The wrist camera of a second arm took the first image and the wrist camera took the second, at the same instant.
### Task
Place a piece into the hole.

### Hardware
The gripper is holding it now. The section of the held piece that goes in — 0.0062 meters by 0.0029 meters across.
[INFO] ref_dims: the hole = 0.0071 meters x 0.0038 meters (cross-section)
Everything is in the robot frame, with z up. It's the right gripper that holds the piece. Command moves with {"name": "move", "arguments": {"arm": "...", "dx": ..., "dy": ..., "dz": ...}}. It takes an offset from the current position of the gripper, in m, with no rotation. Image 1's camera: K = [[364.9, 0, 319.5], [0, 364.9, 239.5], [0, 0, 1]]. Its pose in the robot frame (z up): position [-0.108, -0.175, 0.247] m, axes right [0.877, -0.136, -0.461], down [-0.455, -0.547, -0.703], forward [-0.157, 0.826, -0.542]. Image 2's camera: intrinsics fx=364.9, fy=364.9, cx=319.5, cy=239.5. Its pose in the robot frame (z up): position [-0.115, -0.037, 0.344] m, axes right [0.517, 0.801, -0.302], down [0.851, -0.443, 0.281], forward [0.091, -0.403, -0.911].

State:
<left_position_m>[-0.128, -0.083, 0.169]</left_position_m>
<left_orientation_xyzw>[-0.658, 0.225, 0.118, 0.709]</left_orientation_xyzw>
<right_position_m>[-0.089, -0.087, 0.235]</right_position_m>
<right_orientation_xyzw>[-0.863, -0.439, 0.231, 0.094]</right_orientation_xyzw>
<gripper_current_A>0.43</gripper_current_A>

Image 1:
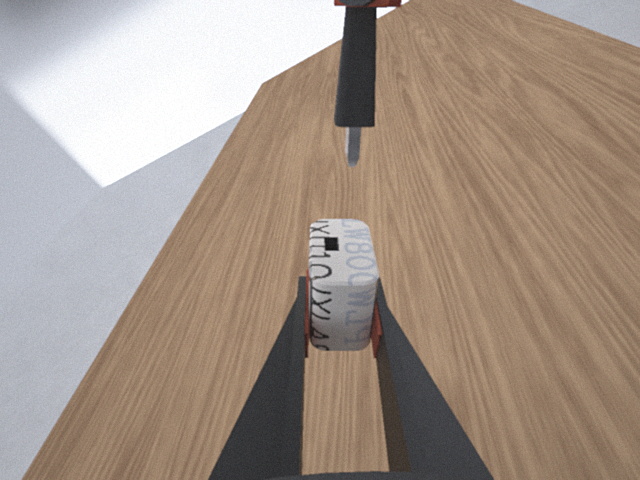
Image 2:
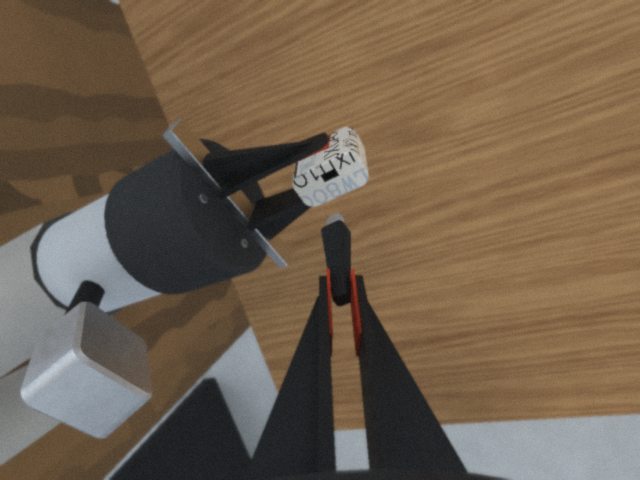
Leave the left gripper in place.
{"name": "move", "arguments": {"arm": "left", "dx": 0.000, "dy": 0.000, "dz": 0.000}}

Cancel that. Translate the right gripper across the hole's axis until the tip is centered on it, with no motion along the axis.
{"name": "move", "arguments": {"arm": "right", "dx": -0.004, "dy": 0.001, "dz": 0.002}}
